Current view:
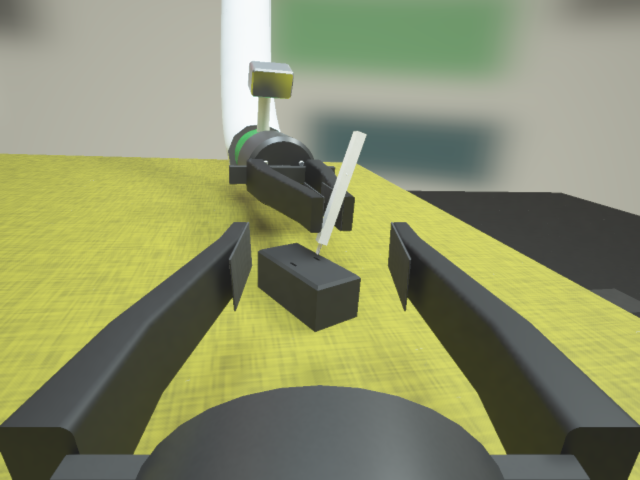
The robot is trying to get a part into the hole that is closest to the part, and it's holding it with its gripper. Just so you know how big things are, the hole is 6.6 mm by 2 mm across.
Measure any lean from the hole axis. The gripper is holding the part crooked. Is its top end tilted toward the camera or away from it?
away

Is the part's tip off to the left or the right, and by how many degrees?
The left, 16°
